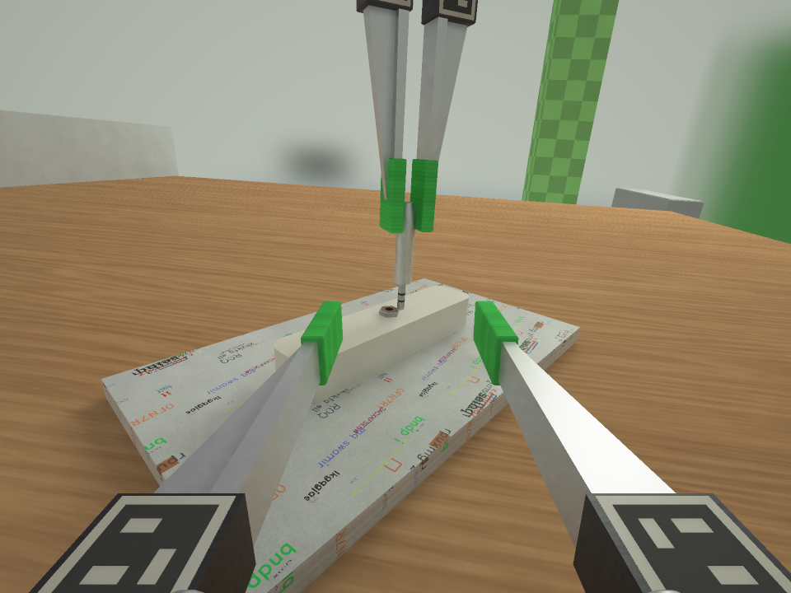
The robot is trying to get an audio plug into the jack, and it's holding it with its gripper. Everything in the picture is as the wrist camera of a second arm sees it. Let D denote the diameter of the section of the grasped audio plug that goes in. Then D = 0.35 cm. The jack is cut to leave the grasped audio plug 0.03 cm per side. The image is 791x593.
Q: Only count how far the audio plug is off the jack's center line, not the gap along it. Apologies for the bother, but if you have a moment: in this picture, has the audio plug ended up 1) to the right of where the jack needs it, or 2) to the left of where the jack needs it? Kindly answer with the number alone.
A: 1

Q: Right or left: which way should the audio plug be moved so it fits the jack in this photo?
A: left
